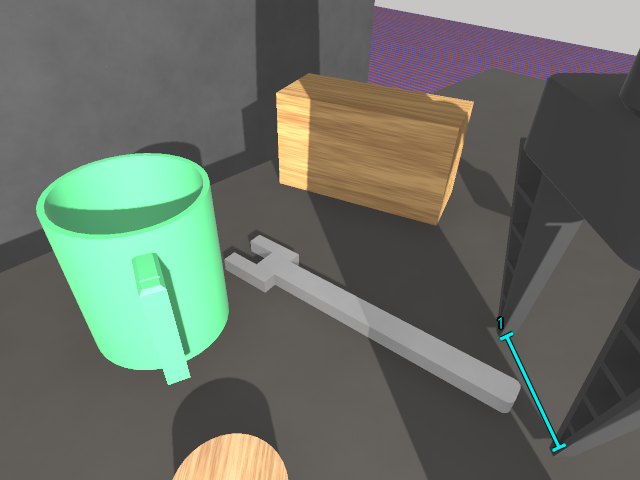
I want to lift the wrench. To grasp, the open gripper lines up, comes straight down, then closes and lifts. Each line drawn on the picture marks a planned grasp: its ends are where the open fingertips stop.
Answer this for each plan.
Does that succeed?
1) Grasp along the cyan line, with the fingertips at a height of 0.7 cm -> No
